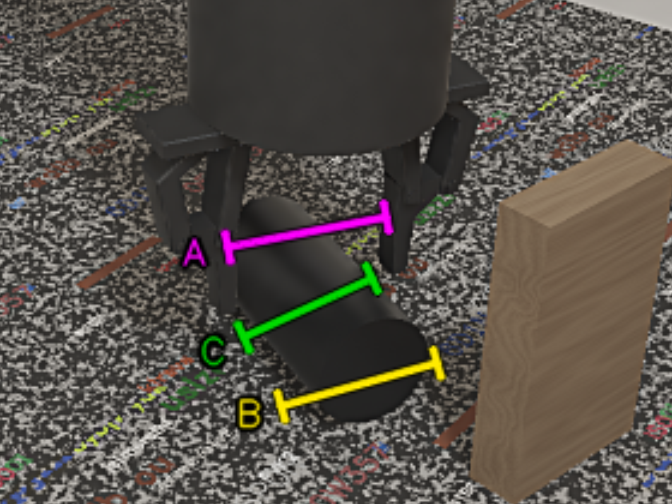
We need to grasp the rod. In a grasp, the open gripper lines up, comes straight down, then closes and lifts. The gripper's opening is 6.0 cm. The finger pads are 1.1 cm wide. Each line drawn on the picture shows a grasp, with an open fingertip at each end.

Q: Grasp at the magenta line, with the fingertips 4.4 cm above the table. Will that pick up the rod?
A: No.
